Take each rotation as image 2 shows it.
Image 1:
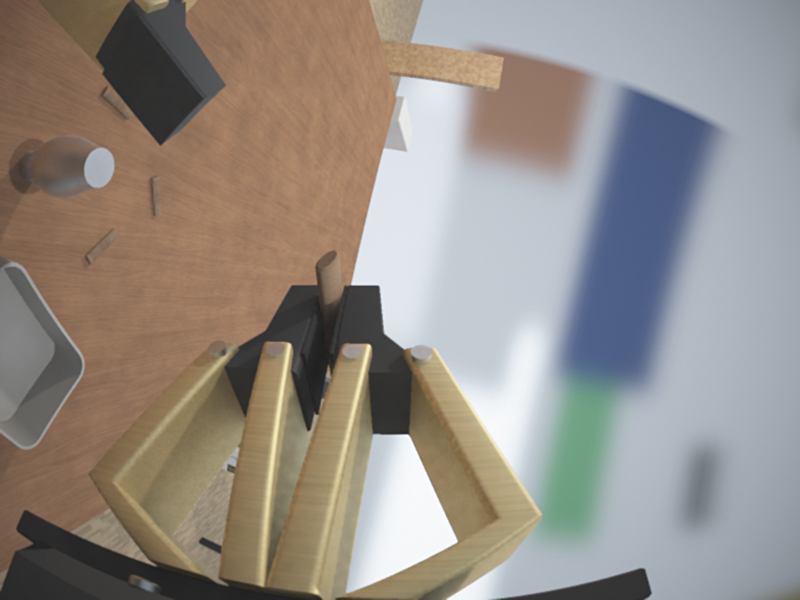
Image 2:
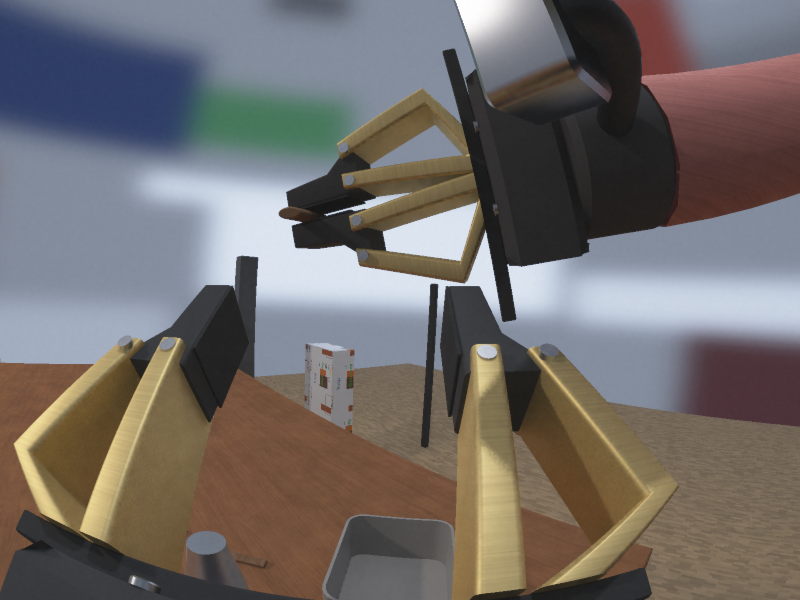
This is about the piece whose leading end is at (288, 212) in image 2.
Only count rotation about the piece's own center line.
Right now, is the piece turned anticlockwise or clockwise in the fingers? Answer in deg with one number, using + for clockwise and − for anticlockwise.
13

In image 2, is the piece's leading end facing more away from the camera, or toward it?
Toward

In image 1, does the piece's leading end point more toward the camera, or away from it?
Toward

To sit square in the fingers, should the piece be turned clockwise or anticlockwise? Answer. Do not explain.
Anticlockwise
